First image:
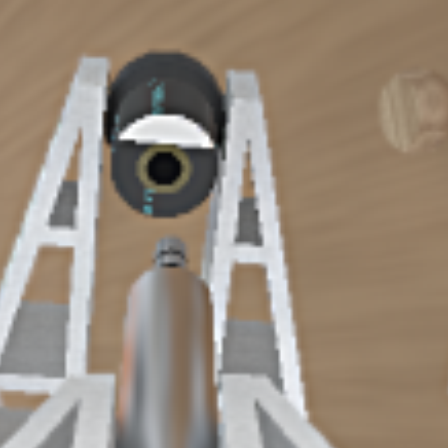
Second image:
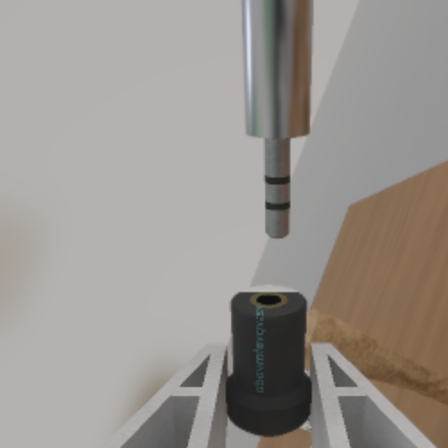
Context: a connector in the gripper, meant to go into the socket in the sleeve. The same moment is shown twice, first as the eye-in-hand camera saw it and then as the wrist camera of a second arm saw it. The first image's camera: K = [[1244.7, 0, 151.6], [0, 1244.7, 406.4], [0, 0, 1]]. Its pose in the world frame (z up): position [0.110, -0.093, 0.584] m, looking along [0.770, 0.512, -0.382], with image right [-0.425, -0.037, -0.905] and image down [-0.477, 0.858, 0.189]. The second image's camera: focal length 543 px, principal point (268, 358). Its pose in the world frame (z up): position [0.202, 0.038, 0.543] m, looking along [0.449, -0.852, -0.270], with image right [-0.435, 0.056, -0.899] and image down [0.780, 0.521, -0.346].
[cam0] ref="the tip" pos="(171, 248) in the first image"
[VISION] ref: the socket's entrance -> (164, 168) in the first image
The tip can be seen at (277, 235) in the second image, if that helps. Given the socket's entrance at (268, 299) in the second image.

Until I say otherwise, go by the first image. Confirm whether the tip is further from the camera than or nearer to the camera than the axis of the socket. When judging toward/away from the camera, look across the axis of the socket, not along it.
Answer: further
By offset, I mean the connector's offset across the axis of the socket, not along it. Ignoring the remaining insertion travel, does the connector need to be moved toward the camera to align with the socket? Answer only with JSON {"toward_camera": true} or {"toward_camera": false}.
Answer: {"toward_camera": true}
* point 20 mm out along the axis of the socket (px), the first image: (163, 236)
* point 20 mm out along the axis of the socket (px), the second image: (268, 174)
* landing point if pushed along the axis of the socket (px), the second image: (276, 312)
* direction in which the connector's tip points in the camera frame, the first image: [0.02, -0.51, 0.86]
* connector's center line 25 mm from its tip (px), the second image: (277, 35)
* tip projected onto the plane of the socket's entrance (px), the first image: (171, 206)
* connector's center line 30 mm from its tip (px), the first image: (168, 384)
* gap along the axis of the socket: 12.4 mm
